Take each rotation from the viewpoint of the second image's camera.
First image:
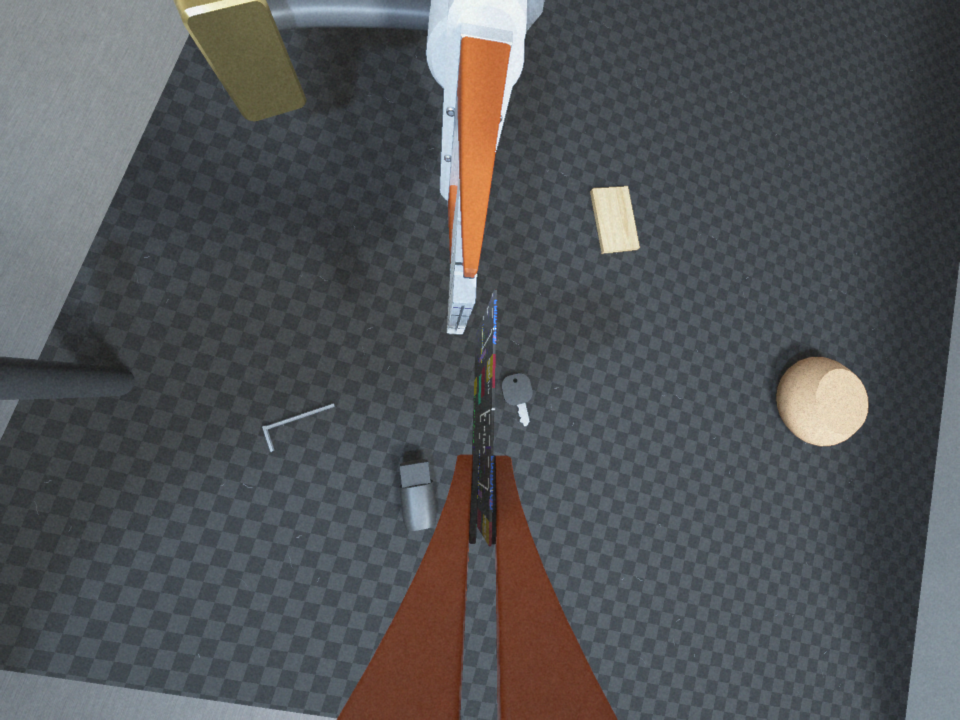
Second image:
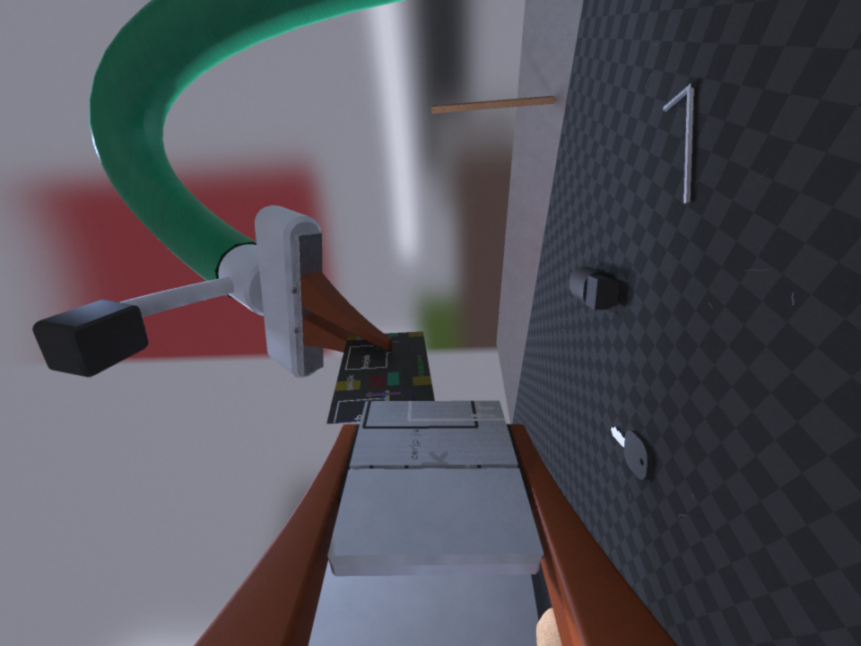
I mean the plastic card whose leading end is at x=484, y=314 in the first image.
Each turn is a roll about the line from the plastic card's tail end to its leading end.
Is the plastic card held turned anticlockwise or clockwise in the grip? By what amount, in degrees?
8° anticlockwise
